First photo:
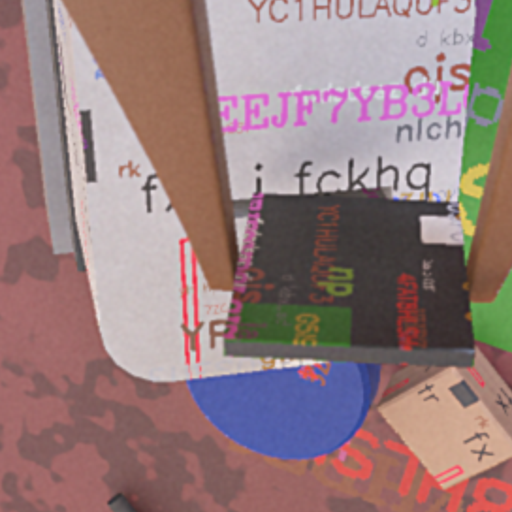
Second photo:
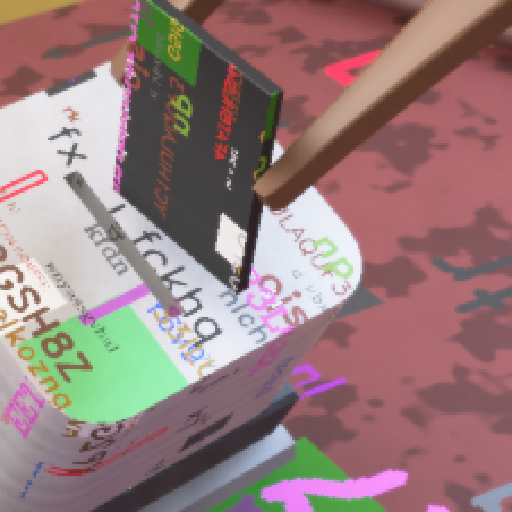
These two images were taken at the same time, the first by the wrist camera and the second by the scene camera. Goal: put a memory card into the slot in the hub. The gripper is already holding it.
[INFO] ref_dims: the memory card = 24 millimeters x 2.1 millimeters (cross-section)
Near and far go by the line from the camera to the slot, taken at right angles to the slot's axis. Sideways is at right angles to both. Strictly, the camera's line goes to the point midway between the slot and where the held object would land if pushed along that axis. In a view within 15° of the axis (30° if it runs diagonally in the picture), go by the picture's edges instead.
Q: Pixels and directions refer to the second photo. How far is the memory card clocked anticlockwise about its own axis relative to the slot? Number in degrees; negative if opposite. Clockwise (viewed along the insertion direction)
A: 0.0
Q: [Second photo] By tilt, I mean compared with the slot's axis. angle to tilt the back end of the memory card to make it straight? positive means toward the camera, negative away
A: +7.0°
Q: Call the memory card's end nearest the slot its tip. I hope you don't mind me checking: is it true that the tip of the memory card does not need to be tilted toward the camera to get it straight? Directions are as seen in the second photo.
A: Yes
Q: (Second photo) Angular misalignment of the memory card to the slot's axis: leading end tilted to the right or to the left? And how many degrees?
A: right, 16.0°
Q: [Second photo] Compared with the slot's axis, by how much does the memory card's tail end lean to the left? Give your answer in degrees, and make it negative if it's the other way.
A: 16.0
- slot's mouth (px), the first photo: (297, 203)
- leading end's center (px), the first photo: (355, 204)
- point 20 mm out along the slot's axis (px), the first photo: (341, 279)
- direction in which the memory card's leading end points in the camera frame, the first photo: [0.04, -0.59, 0.81]
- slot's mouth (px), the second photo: (123, 243)
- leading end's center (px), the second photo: (178, 238)
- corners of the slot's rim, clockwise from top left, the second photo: (62, 176), (77, 170), (186, 311), (171, 319)
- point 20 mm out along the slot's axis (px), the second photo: (171, 155)
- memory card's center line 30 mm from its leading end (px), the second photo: (205, 51)
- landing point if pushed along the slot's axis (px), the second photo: (162, 267)
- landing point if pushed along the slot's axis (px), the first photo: (339, 180)
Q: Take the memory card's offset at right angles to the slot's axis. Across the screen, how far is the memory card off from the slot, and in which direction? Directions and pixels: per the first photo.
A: 5.4 mm to the right
